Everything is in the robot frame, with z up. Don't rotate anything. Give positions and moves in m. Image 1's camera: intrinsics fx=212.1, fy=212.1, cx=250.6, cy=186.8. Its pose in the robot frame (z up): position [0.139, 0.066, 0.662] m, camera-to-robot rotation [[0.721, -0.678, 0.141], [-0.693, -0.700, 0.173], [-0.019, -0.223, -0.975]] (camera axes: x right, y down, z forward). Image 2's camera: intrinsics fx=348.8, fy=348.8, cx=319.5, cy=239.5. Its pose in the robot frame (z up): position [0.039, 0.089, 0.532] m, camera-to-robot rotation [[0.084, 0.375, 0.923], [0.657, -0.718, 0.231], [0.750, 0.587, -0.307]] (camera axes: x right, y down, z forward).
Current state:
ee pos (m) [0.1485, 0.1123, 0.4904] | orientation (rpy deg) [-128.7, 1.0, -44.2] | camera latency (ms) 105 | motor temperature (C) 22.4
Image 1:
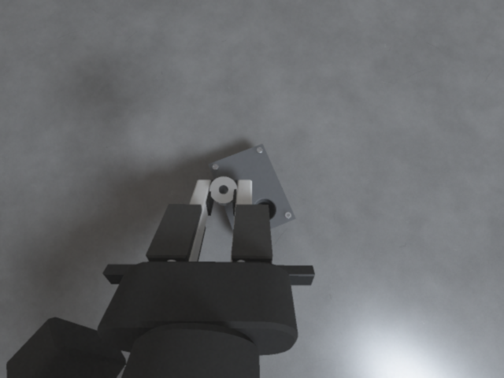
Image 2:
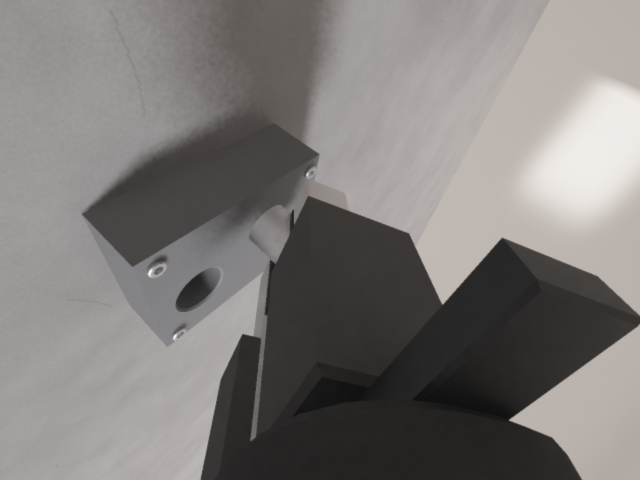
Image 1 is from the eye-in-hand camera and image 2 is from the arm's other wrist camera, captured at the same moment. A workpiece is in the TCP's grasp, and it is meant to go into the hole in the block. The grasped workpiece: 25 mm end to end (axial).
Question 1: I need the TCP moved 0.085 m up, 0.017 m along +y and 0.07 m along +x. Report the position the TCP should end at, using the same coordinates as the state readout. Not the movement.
[0.2185, 0.1293, 0.5754]

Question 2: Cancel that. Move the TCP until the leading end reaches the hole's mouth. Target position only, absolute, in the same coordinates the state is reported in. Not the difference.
[0.1672, 0.0810, 0.4808]

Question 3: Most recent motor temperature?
22.4 C
